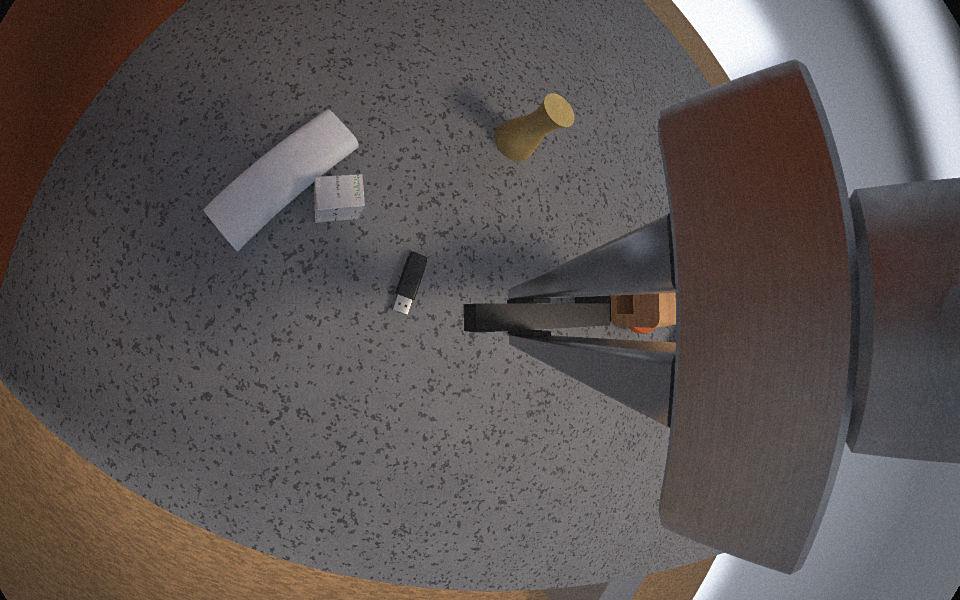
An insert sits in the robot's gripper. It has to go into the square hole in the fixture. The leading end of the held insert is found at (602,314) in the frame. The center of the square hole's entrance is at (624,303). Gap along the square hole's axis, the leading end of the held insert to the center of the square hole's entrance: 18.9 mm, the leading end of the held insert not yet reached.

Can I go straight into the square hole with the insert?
Not yet. Move the insert 6.7 mm up in the image and 5.1 mm closer to the camera. Then slide it straight in.
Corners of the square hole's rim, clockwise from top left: (616,293), (632,292), (633,314), (617,313)
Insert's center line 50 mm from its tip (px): (544,316)
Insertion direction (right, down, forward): [0.88, -0.03, 0.47]
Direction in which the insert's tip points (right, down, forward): [0.88, 0.00, 0.47]
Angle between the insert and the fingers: 91°
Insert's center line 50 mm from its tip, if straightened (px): (544,318)
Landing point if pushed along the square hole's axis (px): (619,313)
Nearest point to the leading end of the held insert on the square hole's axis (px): (607,304)
